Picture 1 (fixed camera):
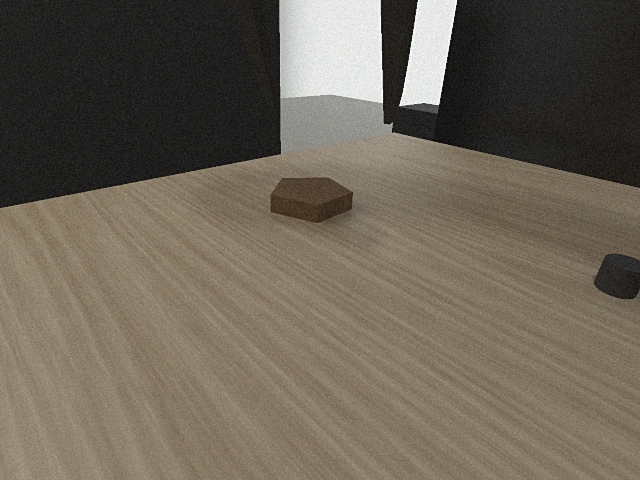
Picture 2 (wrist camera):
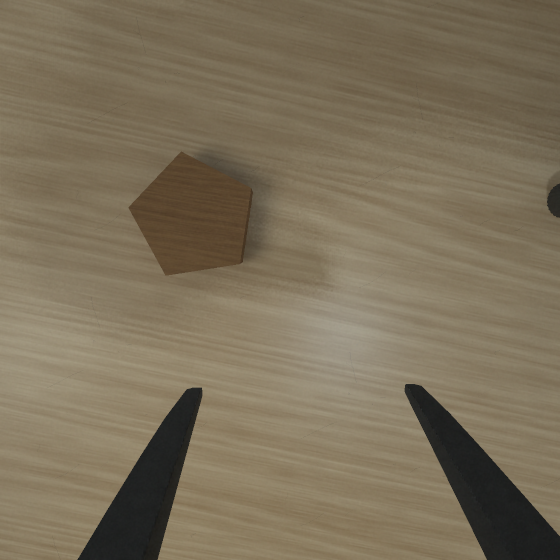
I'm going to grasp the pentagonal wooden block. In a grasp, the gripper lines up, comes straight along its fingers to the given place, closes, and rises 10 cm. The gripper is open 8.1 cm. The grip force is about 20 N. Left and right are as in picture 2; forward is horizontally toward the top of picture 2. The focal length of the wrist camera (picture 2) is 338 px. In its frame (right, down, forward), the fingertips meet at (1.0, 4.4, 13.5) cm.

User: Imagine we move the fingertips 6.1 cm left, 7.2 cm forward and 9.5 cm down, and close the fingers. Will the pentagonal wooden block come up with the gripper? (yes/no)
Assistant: yes
